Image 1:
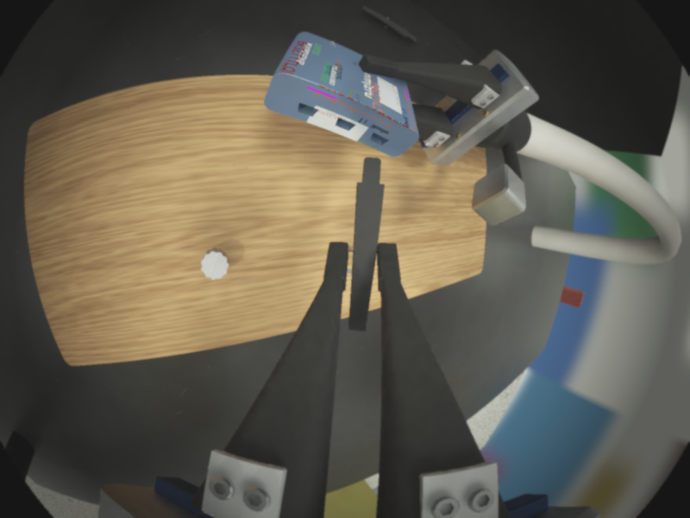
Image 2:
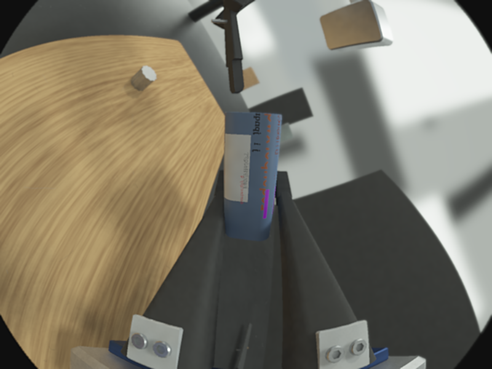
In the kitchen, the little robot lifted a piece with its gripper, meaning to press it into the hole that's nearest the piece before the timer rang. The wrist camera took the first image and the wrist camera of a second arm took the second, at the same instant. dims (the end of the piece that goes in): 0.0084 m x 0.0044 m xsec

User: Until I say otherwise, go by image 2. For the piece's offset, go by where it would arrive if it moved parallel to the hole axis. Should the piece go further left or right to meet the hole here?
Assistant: right
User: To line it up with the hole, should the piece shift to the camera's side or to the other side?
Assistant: the camera's side
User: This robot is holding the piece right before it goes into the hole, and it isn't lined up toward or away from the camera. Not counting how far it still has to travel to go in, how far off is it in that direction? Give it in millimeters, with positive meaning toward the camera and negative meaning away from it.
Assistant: -1.2 mm
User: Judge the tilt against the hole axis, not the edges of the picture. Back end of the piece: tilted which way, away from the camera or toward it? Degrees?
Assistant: Away from the camera, 1.7°
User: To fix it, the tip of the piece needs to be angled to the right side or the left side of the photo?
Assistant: It needs to be angled to the left side.
